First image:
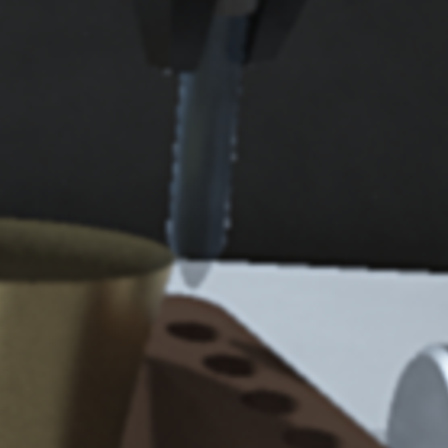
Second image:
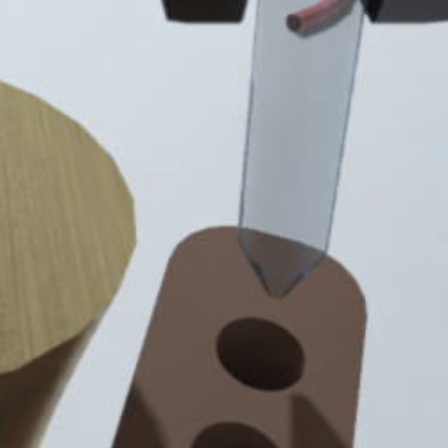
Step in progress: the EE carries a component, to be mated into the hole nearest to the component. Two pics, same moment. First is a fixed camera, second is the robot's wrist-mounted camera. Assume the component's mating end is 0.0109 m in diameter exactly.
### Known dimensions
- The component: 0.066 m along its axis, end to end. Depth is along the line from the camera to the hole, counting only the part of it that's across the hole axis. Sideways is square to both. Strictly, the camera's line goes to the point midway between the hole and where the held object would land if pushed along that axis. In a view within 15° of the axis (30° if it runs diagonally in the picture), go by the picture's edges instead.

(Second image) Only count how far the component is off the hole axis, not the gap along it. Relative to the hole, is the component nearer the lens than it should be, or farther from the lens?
Farther
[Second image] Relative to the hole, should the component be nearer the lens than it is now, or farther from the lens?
Nearer
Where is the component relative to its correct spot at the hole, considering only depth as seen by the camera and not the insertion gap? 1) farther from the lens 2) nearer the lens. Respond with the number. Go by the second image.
1
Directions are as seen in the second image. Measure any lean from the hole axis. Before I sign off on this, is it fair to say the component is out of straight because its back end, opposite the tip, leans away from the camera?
No
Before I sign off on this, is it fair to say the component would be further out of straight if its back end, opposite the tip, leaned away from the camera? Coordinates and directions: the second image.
No
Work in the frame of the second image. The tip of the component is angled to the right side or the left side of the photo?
It is angled to the right side.
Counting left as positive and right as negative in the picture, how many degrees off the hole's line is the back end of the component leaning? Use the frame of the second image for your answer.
4°
